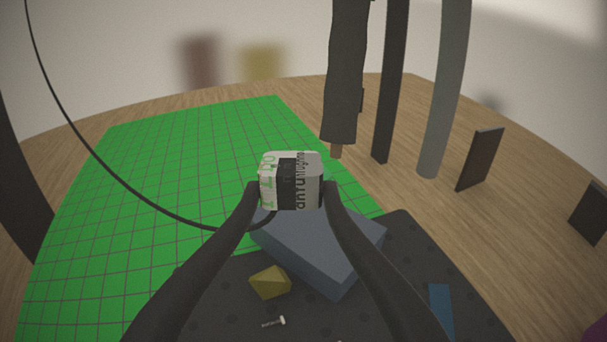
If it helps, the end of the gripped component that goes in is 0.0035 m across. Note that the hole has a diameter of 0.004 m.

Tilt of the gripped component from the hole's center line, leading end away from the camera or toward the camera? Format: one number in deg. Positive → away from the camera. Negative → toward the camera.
-7
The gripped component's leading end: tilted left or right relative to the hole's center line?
left
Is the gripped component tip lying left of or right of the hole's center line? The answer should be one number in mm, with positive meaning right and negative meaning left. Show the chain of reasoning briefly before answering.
Leading end at [335, 157], hole at [275, 165]
Gap along the axis ≈ 15.8 mm
Pushed straight in, it lands at [332, 202]
Its miss has a component of 56.4 px right
Scale that way ≈ 2.69 px/mm
Offset = 56.4 / 2.69 = 21.0 mm
So: 21.0
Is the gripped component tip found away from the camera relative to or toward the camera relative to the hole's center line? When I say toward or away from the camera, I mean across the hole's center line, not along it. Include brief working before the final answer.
Leading end at [335, 157], hole at [275, 165]
Gap along the axis ≈ 15.8 mm
Pushed straight in, it lands at [332, 202]
Its miss has a component of 36.8 px toward the camera
Scale that way ≈ 1.28 px/mm
Offset = 36.8 / 1.28 = 28.7 mm
So: toward
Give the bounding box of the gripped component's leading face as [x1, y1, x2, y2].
[329, 155, 341, 159]
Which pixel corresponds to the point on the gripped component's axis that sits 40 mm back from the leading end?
[349, 21]
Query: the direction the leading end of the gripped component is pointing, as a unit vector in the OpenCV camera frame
[-0.09, 0.94, 0.32]
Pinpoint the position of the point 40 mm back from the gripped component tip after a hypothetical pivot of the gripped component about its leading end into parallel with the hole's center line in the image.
[339, 16]
